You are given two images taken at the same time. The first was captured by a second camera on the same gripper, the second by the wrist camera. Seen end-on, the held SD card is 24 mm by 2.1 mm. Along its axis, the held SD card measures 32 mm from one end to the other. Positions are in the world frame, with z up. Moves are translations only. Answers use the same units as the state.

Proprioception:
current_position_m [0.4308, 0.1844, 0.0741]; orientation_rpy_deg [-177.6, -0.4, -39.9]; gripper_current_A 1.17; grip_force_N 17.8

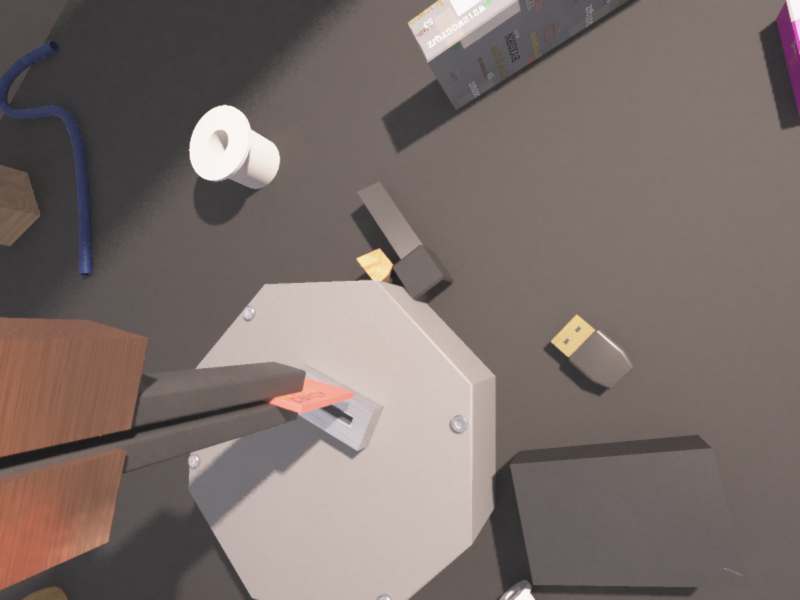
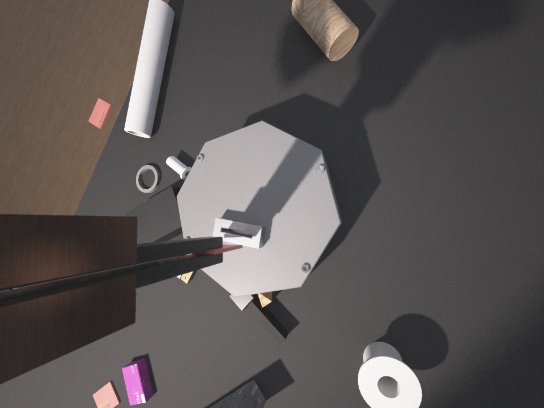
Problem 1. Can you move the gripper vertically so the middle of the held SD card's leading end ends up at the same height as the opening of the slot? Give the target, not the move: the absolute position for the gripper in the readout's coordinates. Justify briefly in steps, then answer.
Now at [0.4308, 0.1844, 0.0741]
Move by [0.0000, 0.0000, -0.0079]
x: 0.4308 + 0.0000 = 0.4308
y: 0.1844 + 0.0000 = 0.1844
z: 0.0741 - 0.0079 = 0.0662
Answer: [0.4308, 0.1844, 0.0662]
